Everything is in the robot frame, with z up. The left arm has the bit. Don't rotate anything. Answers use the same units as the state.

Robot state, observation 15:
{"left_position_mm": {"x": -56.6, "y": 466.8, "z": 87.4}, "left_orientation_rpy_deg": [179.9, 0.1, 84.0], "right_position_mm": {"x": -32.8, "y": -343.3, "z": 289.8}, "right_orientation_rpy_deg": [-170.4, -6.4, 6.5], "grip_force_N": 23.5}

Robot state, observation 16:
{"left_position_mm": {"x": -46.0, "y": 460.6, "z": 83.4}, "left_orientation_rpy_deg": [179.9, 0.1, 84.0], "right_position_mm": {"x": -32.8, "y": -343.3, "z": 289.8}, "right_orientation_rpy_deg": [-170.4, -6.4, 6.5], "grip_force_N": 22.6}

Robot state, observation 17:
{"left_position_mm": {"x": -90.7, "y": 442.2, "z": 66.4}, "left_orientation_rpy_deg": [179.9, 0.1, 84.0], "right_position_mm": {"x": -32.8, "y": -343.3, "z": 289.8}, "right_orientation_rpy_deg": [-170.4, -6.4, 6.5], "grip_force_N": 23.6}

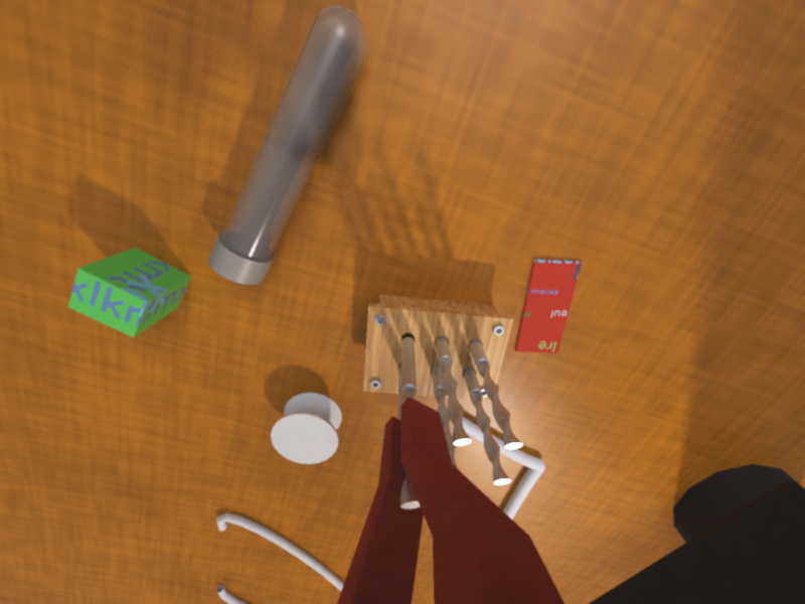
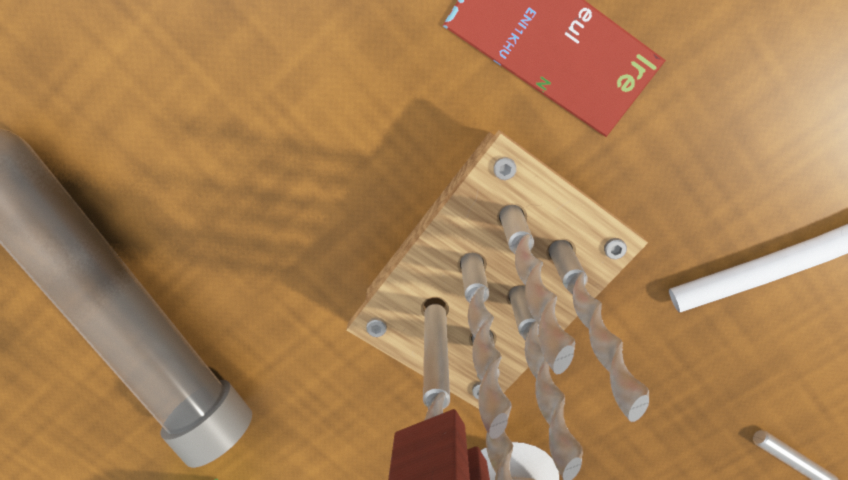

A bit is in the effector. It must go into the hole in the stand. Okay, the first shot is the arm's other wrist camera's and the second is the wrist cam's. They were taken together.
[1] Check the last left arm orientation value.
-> [179.9, 0.1, 84.0]
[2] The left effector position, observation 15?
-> {"x": -56.6, "y": 466.8, "z": 87.4}
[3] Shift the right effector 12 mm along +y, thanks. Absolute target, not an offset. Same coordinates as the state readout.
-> {"x": -32.8, "y": -331.3, "z": 289.8}
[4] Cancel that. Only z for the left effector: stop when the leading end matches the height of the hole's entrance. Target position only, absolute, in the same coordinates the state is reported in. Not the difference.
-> {"x": -90.7, "y": 442.2, "z": 64.7}
